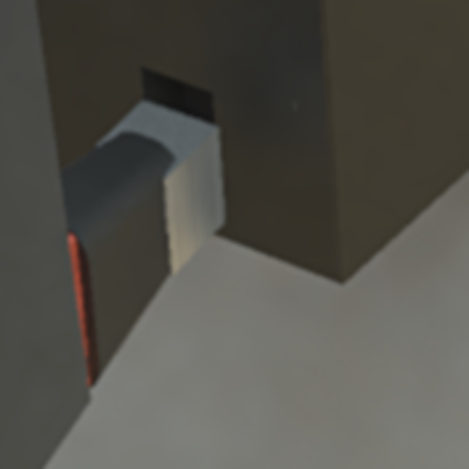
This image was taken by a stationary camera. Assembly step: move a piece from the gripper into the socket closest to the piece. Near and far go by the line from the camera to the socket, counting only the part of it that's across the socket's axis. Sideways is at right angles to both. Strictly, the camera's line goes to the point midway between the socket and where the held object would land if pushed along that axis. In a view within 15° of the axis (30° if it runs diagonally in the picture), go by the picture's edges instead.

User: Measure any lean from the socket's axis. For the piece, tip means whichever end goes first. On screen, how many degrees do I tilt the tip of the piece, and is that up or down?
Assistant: 4°, down
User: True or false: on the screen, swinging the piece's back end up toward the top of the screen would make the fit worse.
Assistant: False
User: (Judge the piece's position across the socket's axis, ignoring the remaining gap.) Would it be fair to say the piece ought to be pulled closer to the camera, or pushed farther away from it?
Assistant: pushed
